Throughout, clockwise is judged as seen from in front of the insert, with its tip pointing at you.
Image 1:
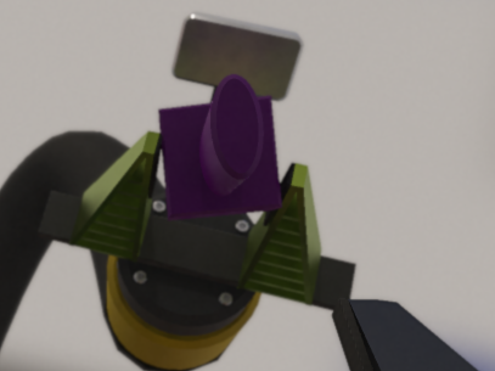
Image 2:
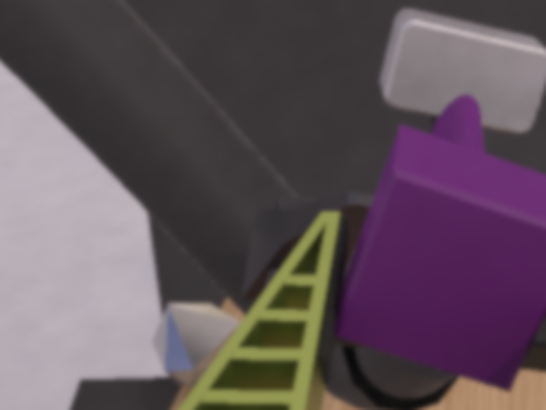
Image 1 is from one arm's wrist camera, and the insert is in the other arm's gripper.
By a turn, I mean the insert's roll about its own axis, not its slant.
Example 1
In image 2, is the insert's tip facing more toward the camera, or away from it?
Away
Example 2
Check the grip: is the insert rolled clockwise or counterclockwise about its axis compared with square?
Counterclockwise
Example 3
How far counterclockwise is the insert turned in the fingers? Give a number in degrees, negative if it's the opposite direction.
+19
